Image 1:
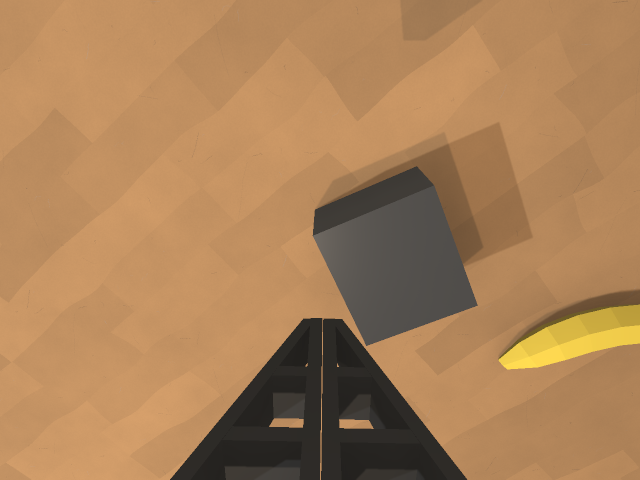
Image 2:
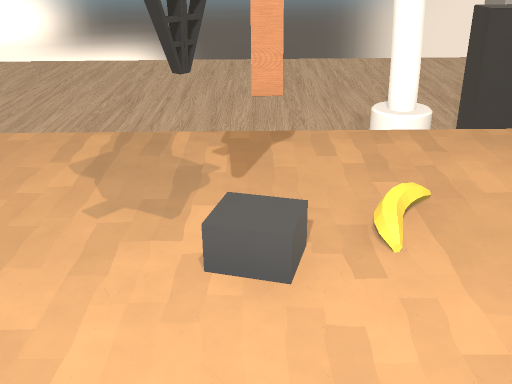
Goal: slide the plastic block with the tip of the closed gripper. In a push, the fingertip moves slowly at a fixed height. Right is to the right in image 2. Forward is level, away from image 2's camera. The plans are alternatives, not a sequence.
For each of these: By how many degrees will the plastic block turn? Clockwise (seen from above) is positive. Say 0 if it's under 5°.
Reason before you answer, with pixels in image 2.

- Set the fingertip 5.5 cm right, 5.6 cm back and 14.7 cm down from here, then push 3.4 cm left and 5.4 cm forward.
Center of mass: (257, 235)
Path: (260, 290) to (218, 252)
Looking along the push, its line passes 3.1 cm left of the center of mass.
Pushing on the left turns it clockwise.
Answer: 29

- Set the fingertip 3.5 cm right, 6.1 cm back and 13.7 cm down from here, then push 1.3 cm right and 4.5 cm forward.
Center of mass: (257, 235)
Path: (231, 282) to (249, 250)
The line of the push goes through the center of mass.
That leaves almost no lever to turn it.
Answer: 0
